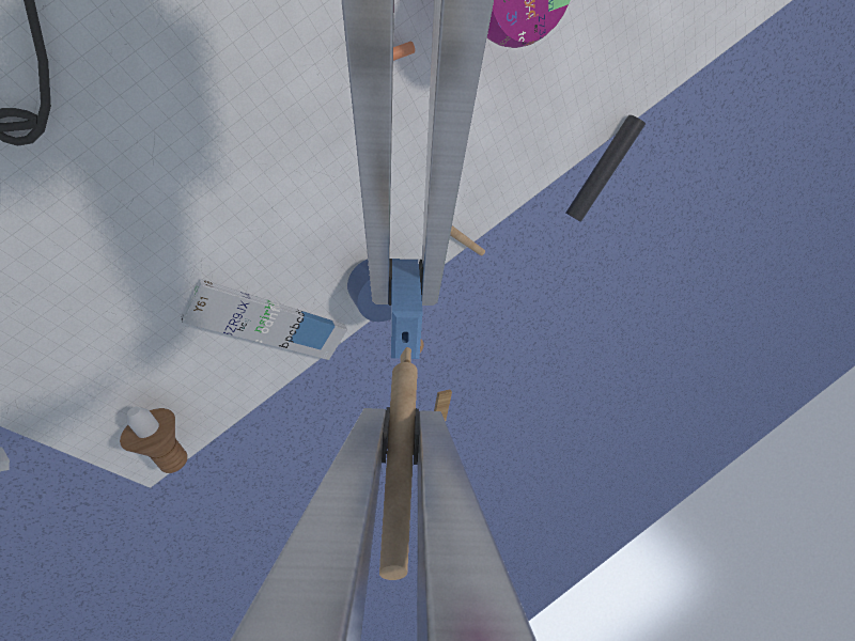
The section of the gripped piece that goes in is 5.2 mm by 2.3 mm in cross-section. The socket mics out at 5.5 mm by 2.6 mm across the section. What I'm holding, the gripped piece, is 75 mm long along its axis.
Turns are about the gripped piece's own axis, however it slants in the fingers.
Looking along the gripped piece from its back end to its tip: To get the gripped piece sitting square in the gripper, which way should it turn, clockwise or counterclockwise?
Counterclockwise
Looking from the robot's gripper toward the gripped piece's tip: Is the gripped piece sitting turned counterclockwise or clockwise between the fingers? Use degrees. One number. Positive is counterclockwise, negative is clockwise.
-24
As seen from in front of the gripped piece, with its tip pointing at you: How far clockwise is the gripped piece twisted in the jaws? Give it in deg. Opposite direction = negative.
-24
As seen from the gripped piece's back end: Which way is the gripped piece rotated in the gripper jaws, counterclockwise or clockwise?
Clockwise
